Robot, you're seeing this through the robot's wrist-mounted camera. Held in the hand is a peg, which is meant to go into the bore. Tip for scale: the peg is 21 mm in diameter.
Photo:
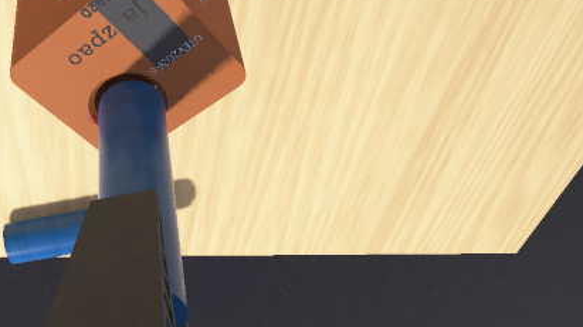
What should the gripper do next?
Tilt the peg's back end 5 degrees away from the camera, pivoting on its tip. Shift the peg 1 mm left. Then slide it straight in.
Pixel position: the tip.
(131, 108)
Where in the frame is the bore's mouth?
(128, 105)
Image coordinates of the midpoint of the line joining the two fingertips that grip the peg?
(137, 241)
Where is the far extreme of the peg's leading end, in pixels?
(133, 135)
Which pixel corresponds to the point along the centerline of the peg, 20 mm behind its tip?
(133, 147)
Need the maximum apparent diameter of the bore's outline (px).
67
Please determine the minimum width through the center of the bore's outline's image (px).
53
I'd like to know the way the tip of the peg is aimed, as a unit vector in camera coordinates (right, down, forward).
[-0.03, -0.70, 0.71]
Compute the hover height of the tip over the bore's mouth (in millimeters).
2
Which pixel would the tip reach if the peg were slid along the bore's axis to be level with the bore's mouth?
(131, 104)
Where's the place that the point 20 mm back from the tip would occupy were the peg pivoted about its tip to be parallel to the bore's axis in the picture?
(135, 152)
